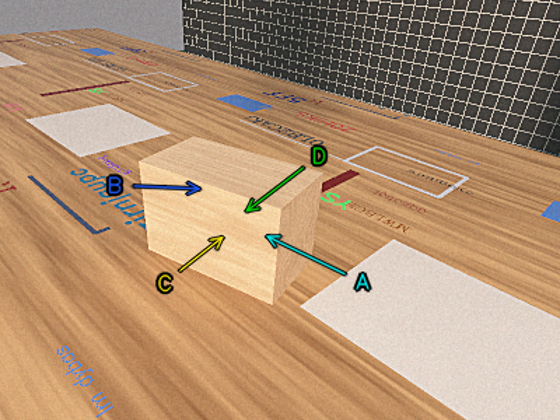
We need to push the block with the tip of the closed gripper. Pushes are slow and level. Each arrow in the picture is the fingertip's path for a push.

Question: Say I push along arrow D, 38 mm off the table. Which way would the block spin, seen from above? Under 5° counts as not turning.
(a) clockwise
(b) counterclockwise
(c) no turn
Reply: a
